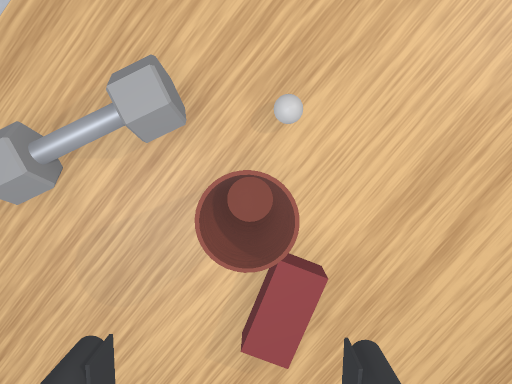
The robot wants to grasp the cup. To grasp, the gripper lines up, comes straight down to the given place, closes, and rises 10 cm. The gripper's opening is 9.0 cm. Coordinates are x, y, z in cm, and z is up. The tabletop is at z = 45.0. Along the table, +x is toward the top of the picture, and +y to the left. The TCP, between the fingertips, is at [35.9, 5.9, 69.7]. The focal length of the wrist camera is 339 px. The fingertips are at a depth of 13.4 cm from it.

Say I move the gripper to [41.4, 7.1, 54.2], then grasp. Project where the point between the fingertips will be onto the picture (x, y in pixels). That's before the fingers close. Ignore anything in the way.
[228, 180]

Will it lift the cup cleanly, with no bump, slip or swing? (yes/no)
no

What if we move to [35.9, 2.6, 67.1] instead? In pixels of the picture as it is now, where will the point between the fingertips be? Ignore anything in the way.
[302, 325]

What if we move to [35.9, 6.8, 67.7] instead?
[212, 333]

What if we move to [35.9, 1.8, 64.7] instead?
[312, 302]

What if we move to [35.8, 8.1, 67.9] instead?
[182, 335]

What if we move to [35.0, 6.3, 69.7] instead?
[219, 382]

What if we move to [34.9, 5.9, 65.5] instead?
[235, 327]
